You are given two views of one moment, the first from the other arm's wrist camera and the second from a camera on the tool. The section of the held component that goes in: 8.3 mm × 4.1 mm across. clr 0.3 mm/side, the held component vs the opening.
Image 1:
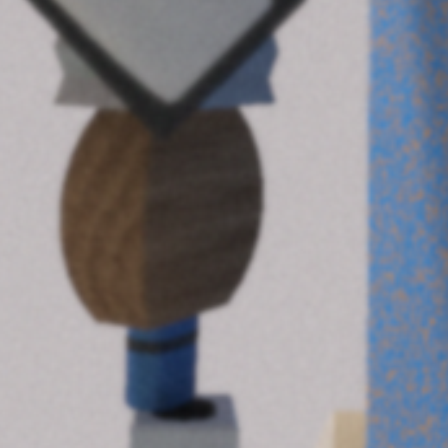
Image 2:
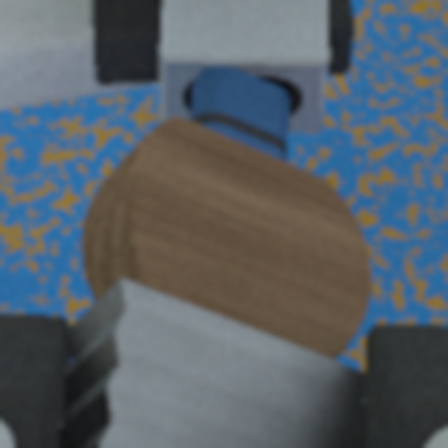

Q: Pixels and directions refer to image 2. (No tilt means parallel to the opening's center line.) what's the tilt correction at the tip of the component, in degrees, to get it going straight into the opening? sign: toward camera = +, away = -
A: -2°
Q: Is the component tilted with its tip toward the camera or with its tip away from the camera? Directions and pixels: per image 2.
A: It's tilted 2° with its tip toward the camera.
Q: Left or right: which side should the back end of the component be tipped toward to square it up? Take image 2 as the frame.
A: Right
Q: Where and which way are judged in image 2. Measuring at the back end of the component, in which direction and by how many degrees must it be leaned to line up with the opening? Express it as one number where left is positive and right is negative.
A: -3°
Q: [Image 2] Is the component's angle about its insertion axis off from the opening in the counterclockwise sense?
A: No.
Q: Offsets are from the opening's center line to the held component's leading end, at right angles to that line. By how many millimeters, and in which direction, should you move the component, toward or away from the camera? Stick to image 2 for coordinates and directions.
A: 2 mm away from the camera
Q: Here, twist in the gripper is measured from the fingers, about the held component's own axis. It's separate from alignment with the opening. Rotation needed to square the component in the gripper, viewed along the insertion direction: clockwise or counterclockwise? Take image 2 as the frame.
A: Counterclockwise
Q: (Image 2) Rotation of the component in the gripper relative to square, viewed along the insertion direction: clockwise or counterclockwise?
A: Clockwise
